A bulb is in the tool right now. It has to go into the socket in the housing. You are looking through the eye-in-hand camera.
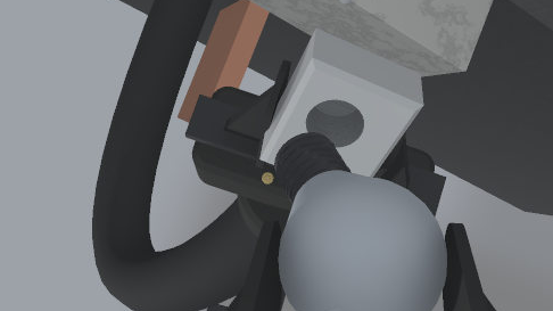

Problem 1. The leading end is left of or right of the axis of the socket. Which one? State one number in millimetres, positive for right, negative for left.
-7.8

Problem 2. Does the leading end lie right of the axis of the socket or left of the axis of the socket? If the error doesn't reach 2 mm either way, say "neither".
left

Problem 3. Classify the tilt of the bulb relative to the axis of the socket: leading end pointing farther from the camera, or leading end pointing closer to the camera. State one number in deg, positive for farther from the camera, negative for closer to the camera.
3

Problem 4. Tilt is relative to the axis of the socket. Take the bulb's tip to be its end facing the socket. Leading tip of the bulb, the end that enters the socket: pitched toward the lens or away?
Away
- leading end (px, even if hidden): (303, 157)
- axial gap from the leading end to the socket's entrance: 32.2 mm
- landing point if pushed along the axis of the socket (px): (312, 88)
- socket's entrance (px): (334, 124)
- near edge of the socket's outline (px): (337, 99)

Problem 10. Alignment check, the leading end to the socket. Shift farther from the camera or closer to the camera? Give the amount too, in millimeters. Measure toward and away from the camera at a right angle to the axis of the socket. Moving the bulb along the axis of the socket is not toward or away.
farther, 12.1 mm

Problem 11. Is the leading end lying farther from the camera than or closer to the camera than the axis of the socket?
closer
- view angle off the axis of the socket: 36°

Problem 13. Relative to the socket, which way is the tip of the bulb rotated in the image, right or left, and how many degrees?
Left, 23 degrees

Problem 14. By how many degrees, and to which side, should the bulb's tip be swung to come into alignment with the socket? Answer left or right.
23 degrees, right
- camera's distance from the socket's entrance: 20.0 cm
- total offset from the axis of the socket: 14.4 mm
